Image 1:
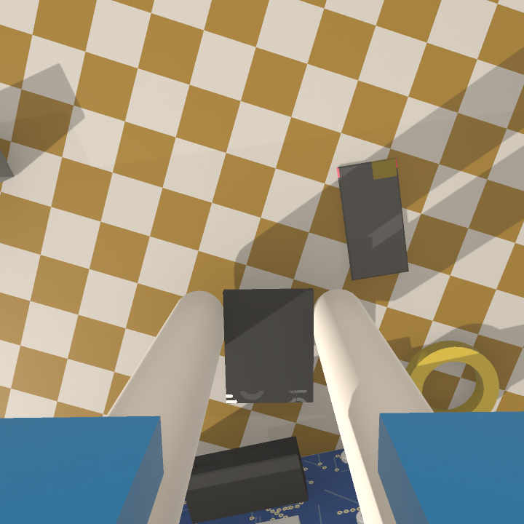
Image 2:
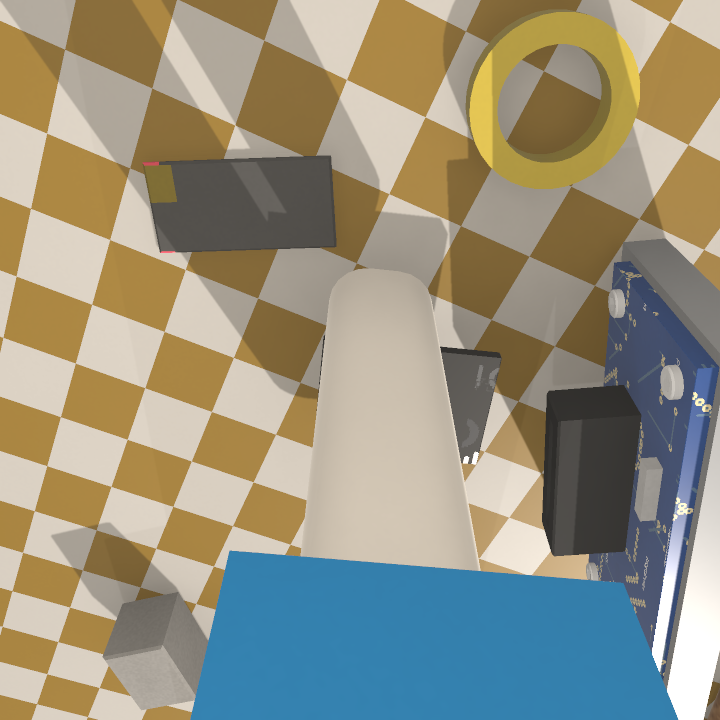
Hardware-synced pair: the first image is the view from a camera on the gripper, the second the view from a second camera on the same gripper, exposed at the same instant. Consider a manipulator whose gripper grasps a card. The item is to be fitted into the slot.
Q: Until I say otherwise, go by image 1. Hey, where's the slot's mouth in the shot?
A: (239, 456)
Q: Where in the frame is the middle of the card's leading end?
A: (269, 401)
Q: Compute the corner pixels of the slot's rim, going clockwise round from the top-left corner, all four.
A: (195, 462), (283, 444), (283, 449), (194, 467)
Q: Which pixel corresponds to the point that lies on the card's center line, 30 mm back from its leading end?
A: (268, 296)
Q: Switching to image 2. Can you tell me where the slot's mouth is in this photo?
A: (549, 476)
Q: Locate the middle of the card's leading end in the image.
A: (488, 410)
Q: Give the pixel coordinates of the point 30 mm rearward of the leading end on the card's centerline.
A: (328, 395)
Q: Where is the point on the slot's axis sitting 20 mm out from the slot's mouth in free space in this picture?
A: (441, 484)
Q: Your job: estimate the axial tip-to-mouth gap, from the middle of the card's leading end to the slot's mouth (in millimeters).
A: 10.2 mm
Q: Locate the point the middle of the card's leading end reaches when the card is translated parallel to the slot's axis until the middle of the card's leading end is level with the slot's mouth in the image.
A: (542, 406)
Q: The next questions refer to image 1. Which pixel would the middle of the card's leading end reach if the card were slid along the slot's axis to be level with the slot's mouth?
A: (277, 434)
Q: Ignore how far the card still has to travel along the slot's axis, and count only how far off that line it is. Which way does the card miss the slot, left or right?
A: right
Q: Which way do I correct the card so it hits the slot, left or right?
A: left
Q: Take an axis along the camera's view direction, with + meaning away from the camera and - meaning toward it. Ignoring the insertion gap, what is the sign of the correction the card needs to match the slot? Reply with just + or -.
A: -
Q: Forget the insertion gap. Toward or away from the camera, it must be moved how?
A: Toward the camera
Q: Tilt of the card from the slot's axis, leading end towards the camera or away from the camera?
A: away
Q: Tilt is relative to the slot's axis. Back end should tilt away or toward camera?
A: away
